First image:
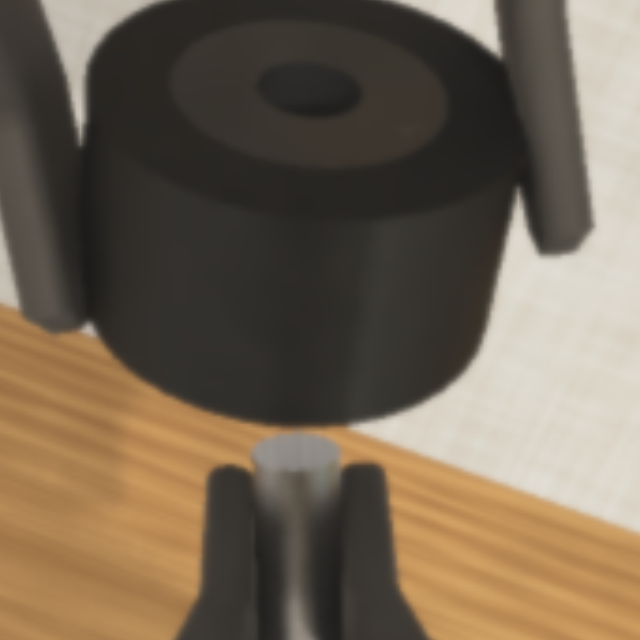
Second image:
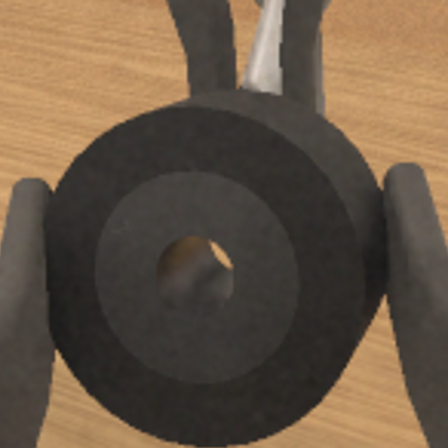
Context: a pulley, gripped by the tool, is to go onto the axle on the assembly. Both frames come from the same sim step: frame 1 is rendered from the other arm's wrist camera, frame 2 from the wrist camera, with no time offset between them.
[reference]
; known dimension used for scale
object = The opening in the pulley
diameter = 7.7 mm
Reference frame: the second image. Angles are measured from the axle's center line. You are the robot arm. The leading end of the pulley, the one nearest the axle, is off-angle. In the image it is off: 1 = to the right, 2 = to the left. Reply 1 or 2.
1
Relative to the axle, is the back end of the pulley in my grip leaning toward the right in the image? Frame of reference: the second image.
No
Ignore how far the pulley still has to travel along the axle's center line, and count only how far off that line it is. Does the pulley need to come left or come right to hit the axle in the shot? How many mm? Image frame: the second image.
Left, 1.1 mm
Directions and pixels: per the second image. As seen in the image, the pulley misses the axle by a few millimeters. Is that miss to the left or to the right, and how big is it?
To the right, 1.1 mm
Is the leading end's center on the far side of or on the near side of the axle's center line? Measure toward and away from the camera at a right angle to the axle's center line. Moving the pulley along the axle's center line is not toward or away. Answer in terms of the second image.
far side
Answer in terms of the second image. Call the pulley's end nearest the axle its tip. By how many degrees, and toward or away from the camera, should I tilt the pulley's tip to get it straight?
17 degrees, toward the camera.
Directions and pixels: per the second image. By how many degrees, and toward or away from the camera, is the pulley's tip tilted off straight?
17 degrees, away from the camera.
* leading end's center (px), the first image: (285, 295)
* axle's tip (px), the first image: (295, 451)
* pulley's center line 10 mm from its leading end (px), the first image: (297, 193)
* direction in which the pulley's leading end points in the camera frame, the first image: [-0.10, 0.77, 0.63]
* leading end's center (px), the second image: (243, 237)
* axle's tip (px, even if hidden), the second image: (250, 164)
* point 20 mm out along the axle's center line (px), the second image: (229, 254)
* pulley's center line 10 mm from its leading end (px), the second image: (219, 256)
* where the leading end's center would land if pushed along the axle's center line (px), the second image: (255, 181)
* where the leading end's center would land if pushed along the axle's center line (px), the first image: (289, 439)
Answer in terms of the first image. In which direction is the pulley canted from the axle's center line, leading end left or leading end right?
left
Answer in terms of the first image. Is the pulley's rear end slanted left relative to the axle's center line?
no
